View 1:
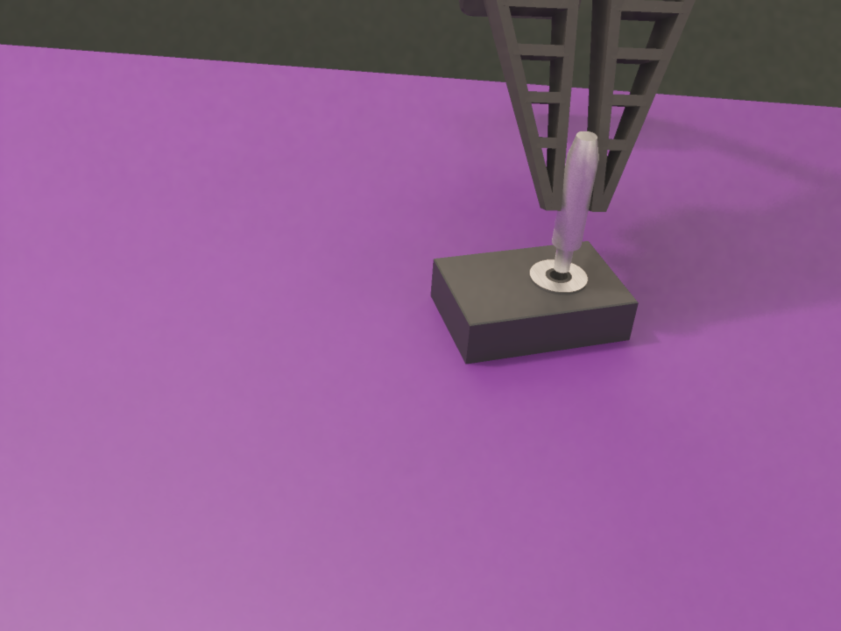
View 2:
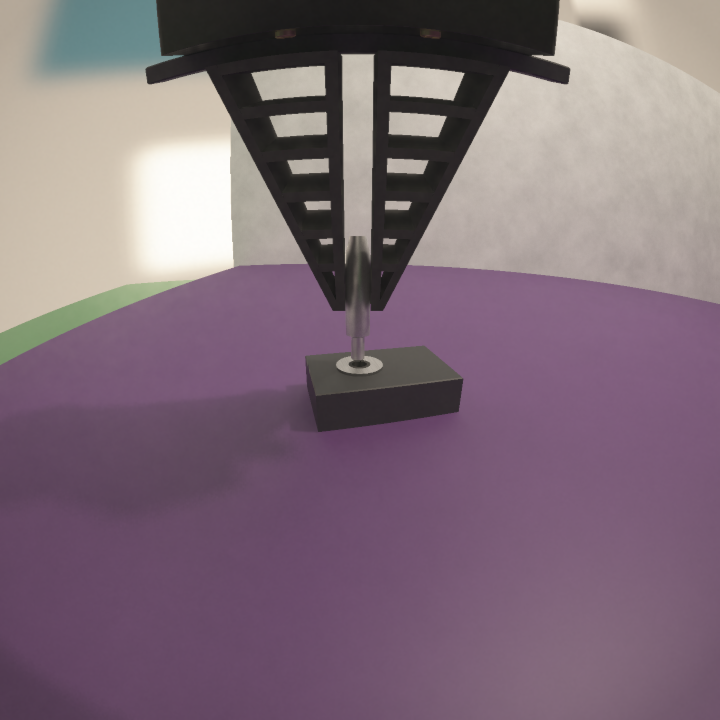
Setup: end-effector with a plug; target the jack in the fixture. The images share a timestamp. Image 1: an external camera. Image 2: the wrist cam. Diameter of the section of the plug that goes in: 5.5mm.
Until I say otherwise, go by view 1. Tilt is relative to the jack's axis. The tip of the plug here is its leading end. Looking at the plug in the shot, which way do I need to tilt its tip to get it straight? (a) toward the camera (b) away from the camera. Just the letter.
a
